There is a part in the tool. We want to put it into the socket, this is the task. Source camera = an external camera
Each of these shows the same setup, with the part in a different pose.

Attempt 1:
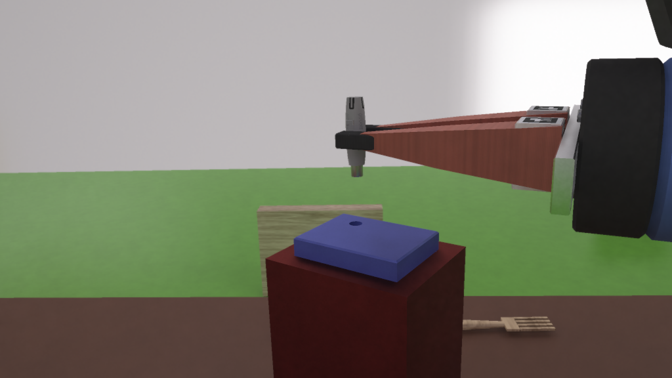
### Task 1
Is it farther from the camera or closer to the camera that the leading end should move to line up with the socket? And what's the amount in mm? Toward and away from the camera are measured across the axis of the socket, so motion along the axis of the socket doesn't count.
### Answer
farther, 1.4 mm

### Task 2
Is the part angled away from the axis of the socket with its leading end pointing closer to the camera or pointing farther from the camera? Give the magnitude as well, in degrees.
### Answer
closer, 3.2°

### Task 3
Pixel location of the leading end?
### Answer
(357, 175)

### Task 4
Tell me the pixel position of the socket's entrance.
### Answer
(355, 223)

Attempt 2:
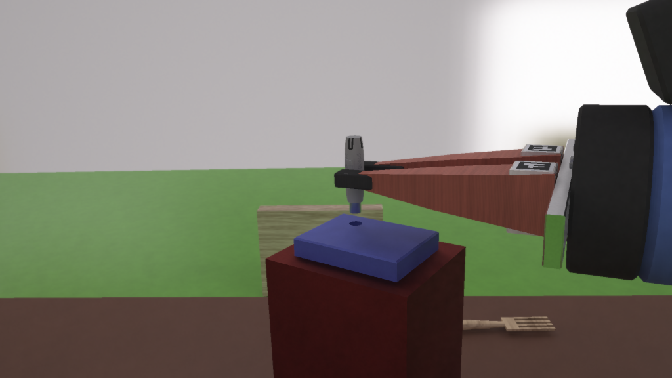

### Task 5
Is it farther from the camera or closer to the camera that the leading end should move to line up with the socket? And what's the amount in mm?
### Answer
0.0 mm

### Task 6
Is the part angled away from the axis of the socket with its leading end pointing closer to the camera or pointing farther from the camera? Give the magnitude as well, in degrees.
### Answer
0.0°

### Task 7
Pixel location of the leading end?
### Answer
(355, 211)

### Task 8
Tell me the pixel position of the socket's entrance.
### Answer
(355, 223)

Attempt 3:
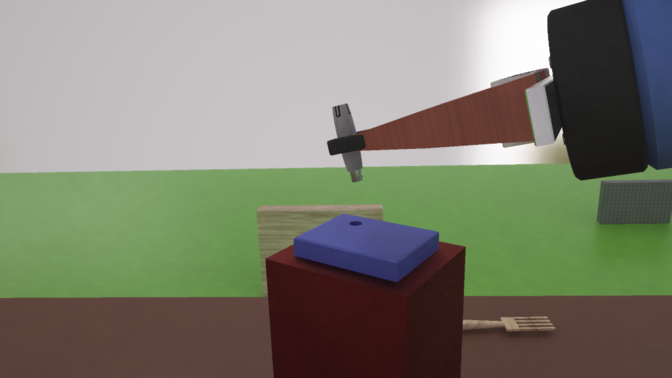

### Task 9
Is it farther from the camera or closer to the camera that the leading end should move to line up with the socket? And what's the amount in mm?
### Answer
closer, 1.3 mm

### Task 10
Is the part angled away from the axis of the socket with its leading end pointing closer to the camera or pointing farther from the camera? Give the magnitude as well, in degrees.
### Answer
closer, 7.3°

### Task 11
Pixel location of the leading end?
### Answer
(357, 180)

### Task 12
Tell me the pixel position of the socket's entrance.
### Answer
(355, 223)
